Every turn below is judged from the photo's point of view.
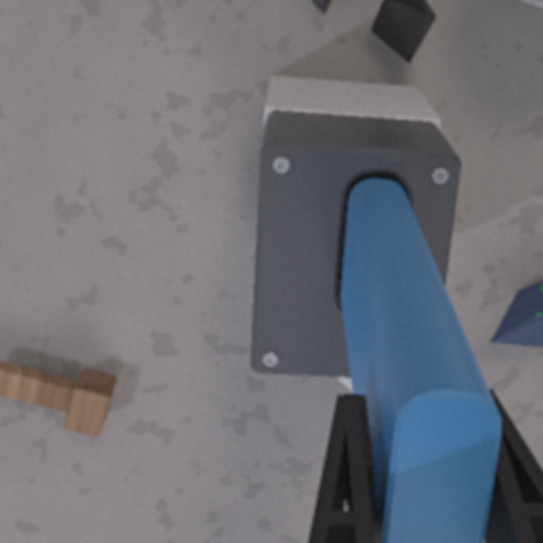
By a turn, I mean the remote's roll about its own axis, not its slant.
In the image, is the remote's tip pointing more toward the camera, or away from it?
away

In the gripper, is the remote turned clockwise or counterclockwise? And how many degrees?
clockwise, 5.3°

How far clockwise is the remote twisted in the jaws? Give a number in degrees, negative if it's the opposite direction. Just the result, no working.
5.3
